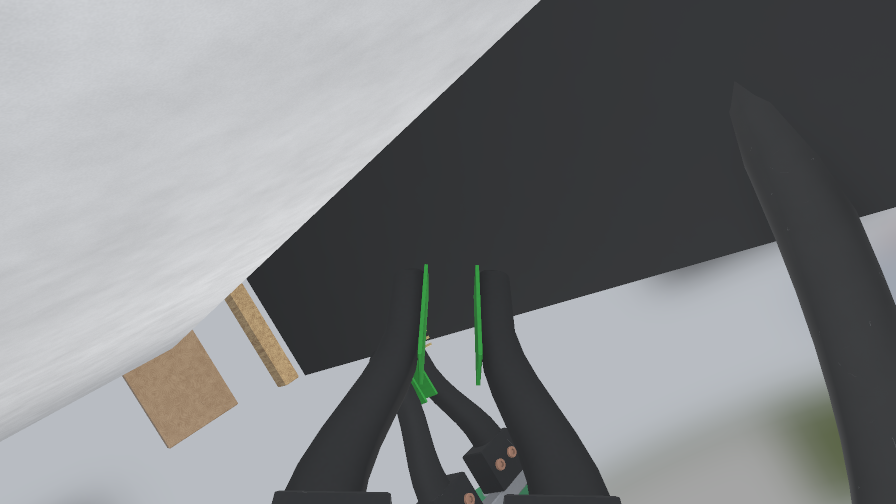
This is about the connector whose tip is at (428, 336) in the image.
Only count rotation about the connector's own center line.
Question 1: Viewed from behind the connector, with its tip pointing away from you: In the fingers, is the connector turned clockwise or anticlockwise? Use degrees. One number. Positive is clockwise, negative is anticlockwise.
-14

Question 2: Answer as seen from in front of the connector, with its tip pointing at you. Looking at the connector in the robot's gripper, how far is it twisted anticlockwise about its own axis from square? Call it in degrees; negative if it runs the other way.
-14

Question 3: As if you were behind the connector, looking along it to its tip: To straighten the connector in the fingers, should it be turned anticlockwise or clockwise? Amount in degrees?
14 degrees clockwise
